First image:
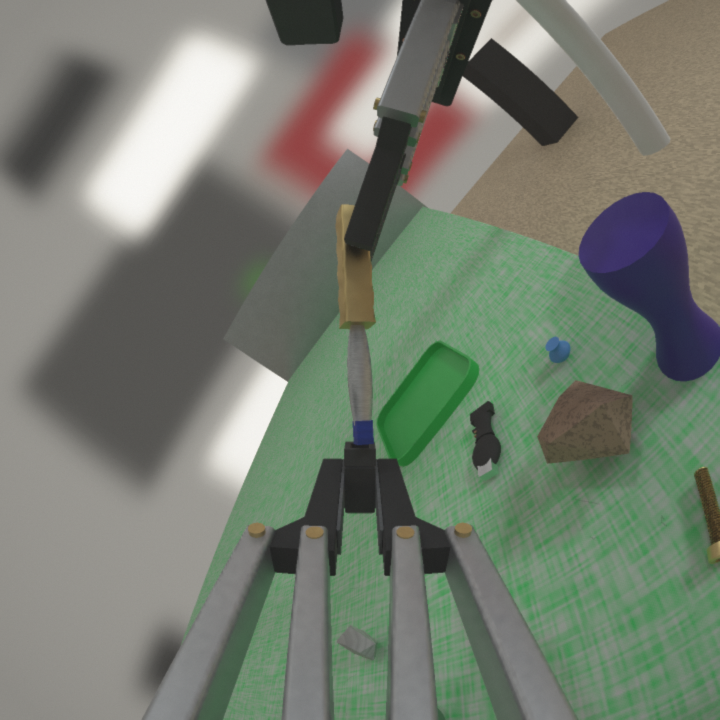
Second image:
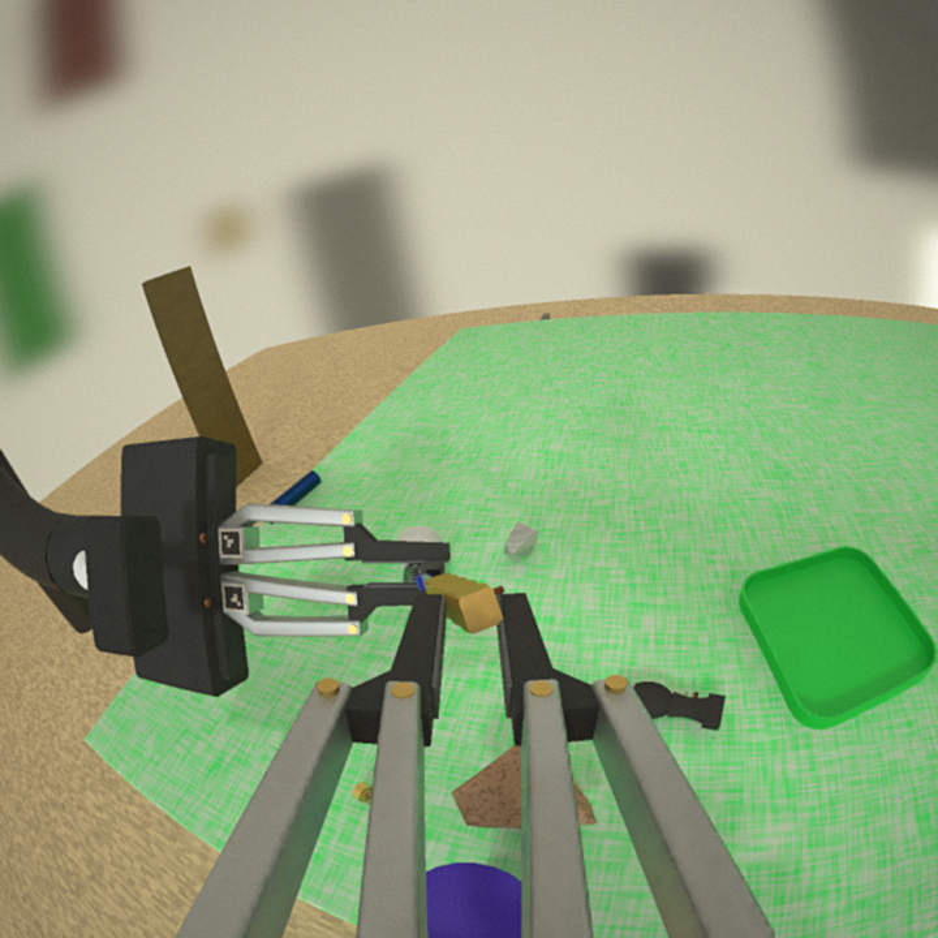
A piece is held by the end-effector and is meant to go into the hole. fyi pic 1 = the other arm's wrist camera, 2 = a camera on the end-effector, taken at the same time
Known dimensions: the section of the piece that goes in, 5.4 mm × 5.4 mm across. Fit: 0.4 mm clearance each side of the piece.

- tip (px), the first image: (363,443)
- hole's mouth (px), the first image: (359,445)
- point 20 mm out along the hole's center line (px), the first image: (359,387)
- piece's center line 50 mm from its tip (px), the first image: (355,298)
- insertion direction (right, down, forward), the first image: [0.00, 1.00, 0.02]
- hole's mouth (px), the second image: (433,576)
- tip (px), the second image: (421,580)
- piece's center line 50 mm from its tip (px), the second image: (448,594)
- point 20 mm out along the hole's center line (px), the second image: (434,584)
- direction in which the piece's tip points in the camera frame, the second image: [-0.27, 0.15, 0.95]
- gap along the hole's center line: 1.8 mm
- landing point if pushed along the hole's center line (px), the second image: (421,580)
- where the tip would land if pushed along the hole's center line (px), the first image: (363,449)
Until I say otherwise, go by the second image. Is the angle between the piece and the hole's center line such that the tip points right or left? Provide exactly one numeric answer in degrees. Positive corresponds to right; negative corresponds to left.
-10.0
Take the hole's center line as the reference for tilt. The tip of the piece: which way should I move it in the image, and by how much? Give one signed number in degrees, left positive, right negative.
-10.0°
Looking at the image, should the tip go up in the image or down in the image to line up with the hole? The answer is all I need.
up
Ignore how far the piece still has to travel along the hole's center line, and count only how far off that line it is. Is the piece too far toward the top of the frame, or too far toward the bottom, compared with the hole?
Too far toward the bottom
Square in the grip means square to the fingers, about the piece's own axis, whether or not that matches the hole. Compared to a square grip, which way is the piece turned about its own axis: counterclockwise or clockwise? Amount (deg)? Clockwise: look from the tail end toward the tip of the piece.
counterclockwise, 18.5°
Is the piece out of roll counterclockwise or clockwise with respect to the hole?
counterclockwise
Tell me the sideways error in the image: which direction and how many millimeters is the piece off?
Left, 5.0 mm
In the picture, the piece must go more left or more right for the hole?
More right
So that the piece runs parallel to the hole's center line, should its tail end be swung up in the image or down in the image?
down
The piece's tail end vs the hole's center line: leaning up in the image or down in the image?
up
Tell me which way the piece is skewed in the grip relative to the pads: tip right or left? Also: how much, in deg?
left, 15.9°
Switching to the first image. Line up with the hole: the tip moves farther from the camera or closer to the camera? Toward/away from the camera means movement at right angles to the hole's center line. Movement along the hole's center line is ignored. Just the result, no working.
farther
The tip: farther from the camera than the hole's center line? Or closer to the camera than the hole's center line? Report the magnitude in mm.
closer, 5.0 mm
